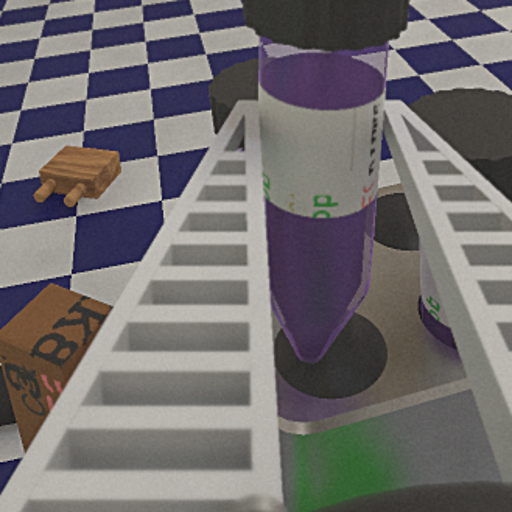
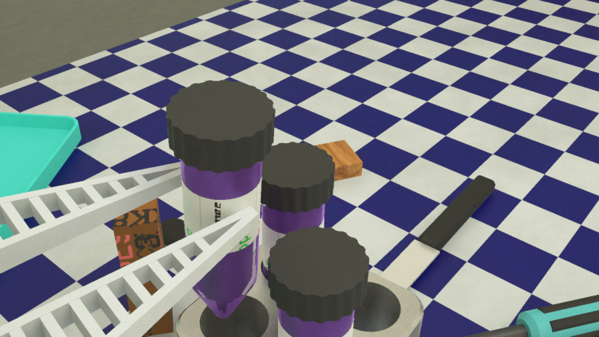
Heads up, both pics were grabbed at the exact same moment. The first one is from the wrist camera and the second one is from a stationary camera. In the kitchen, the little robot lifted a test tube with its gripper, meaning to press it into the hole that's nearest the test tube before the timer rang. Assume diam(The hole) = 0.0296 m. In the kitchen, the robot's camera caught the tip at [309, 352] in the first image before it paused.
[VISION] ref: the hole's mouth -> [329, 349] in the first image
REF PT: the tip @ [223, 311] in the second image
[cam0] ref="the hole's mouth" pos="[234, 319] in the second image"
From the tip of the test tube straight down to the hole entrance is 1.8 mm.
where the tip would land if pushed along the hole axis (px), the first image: [309, 357]
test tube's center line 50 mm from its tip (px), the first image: [316, 186]
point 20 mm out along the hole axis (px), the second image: [232, 286]
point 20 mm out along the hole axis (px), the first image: [324, 287]
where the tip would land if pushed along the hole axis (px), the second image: [223, 314]
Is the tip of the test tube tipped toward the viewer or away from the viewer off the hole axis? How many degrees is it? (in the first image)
away, 1 degree
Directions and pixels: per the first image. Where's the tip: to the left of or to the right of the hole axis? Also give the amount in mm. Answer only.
left, 5 mm
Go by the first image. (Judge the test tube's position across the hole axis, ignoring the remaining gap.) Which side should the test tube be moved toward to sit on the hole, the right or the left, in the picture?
right
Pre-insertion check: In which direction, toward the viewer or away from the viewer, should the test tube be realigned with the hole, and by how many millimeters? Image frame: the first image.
Away from the viewer, 2 mm
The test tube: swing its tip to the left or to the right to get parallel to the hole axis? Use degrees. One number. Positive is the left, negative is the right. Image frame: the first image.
-6
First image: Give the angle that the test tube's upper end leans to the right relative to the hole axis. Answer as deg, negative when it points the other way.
6
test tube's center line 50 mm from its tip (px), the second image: [222, 229]
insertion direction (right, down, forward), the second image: [-0.02, 0.82, 0.57]
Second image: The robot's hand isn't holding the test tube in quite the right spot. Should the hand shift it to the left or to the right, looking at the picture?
It should shift it to the right.
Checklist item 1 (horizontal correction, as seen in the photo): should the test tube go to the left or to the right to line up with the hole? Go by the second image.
Right
